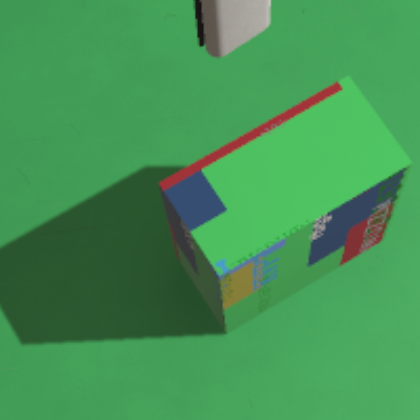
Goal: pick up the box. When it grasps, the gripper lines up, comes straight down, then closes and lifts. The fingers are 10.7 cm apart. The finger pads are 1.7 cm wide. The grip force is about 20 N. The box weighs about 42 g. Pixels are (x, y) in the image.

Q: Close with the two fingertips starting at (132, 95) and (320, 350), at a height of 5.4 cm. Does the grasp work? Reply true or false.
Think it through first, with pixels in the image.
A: Way in: clear.
The fingers overlap it by 1.0 cm from their tips.
Width at the pads: 3.7 cm
Once gripped, the pads press on it head-on.
Weight: about 42 g
Center of mass: (283, 214), 2.3 cm horizontally from the middle of where it's gripped
The pads can hold that.
Answer: true
